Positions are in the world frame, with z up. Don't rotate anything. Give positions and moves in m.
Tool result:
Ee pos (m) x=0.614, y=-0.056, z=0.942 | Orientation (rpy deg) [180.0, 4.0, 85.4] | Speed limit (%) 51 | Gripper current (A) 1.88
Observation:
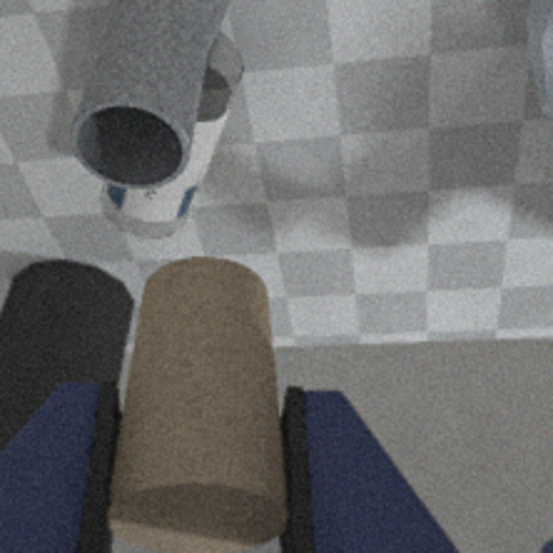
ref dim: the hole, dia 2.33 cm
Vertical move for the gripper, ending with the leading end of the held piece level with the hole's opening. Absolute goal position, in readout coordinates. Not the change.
x=0.614, y=-0.056, z=0.896
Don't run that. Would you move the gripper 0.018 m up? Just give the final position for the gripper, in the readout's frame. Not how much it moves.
x=0.614, y=-0.056, z=0.960
